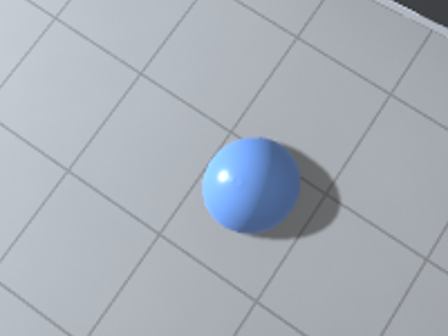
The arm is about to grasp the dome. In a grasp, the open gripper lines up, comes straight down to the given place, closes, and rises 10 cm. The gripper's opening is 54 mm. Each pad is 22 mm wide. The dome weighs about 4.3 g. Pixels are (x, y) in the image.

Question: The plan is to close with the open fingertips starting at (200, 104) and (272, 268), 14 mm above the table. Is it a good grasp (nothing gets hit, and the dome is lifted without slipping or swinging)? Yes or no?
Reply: No
